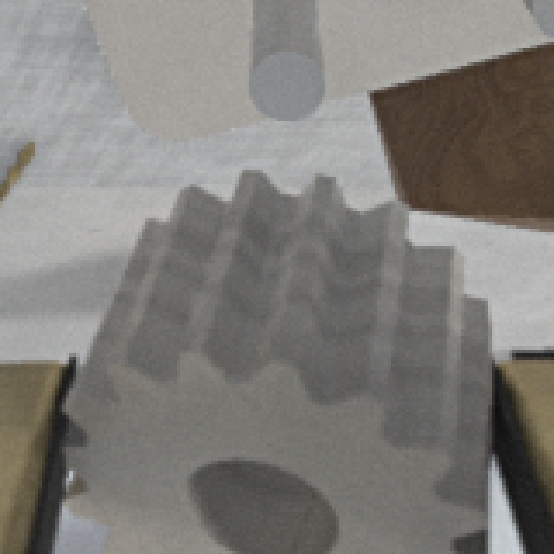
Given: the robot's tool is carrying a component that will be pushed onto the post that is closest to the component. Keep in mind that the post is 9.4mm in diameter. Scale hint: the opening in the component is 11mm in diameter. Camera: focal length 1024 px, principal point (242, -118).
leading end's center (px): (304, 314)
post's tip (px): (287, 87)
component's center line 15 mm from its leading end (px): (267, 484)
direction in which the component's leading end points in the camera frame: [0.23, -0.43, 0.87]
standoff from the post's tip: 41.3 mm
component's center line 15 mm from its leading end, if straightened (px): (310, 460)
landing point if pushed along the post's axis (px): (295, 87)
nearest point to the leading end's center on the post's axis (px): (293, 313)
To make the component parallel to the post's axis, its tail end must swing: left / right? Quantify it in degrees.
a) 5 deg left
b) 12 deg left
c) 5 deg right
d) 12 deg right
d
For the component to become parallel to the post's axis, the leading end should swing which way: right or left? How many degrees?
left, 12 deg
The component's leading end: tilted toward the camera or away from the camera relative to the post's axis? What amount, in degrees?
toward, 10 deg
